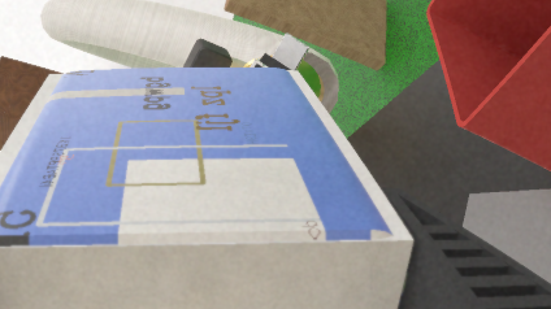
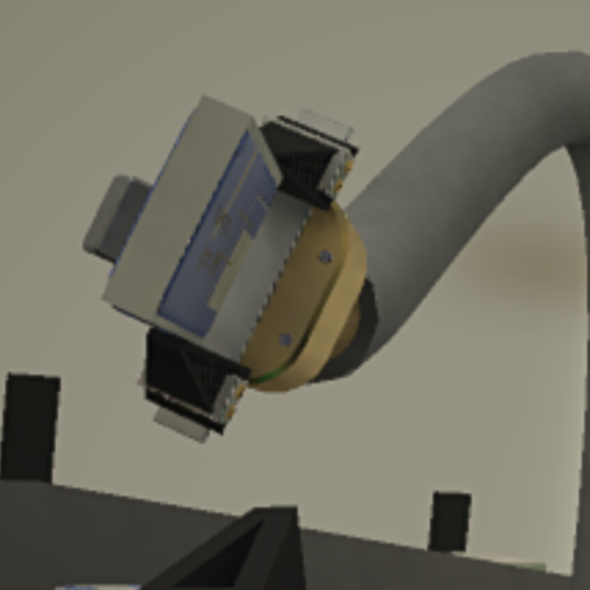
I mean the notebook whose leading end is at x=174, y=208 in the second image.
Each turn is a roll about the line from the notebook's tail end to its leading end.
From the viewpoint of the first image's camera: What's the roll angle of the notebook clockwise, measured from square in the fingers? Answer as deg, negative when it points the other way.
0
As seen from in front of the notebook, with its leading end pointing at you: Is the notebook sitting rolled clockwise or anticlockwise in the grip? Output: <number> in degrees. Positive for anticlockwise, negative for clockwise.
0
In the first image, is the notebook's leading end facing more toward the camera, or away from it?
away
